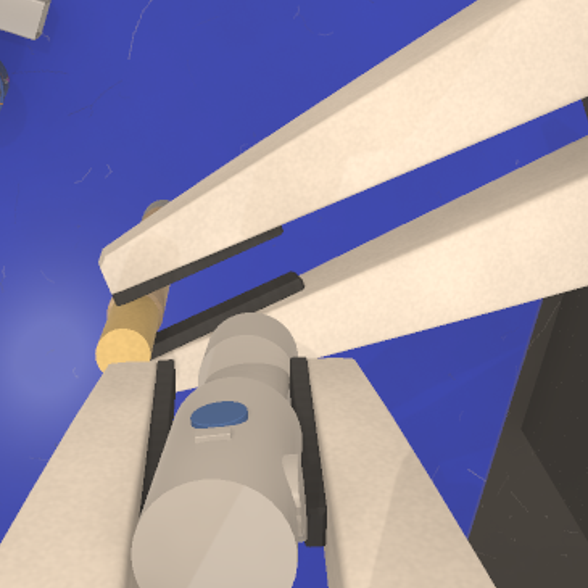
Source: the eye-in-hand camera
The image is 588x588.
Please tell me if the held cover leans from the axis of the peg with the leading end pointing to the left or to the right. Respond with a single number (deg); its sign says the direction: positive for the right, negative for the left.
5
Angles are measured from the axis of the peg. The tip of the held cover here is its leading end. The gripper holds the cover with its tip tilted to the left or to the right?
The tip is tilted to the right.
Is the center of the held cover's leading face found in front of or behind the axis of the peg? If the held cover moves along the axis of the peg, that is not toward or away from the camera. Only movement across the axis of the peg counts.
In front
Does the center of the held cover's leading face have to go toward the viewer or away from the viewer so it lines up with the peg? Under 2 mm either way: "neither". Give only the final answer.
Away
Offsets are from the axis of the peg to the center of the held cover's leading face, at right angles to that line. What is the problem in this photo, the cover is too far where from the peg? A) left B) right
B
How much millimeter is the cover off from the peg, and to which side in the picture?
19.6 mm to the right
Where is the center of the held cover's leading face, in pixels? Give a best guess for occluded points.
(252, 356)
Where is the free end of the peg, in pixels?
(123, 354)
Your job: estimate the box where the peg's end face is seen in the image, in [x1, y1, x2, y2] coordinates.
[95, 328, 150, 380]
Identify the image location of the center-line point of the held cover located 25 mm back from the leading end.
(238, 426)
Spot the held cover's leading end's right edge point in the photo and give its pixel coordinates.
(297, 362)
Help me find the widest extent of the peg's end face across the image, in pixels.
55
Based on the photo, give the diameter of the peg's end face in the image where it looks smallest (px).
52
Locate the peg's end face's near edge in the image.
(125, 328)
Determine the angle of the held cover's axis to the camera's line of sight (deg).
21
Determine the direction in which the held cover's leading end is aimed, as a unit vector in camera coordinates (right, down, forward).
[0.03, -0.15, 0.99]
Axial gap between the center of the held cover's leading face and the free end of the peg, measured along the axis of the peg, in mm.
3.5 mm
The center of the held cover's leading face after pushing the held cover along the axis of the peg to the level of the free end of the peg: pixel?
(251, 348)
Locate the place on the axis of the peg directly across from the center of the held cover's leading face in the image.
(120, 363)
